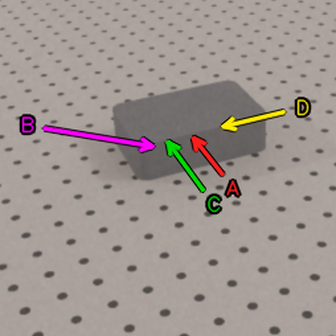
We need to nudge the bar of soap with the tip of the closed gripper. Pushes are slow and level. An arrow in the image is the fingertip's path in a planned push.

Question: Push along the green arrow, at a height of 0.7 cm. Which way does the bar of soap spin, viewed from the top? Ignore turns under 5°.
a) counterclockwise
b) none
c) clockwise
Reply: c

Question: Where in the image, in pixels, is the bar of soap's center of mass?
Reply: [189, 127]

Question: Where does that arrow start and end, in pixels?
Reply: From [203, 190] to [168, 142]
